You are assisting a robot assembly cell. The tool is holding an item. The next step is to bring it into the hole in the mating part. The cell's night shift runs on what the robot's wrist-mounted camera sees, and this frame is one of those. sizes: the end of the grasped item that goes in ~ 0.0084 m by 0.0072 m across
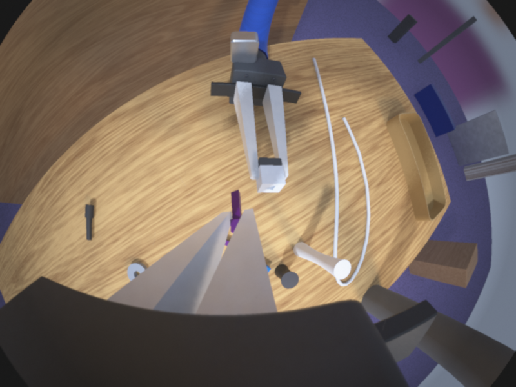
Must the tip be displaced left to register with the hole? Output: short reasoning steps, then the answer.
Tip at (236, 191), hole at (271, 188)
Gap along the axis ≈ 4.4 mm
Pushed straight in, it lands at (236, 186)
Its miss has a component of 34.6 px left
Scale that way ≈ 1.15 px/mm
Offset = 34.6 / 1.15 = 30.1 mm
So: No

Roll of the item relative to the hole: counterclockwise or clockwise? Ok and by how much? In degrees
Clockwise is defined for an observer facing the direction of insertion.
Unclear from this view: somewhere between 16° clockwise and 31° counterclockwise. A closer look or another angle would help.
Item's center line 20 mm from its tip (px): (238, 214)
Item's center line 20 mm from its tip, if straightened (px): (238, 214)
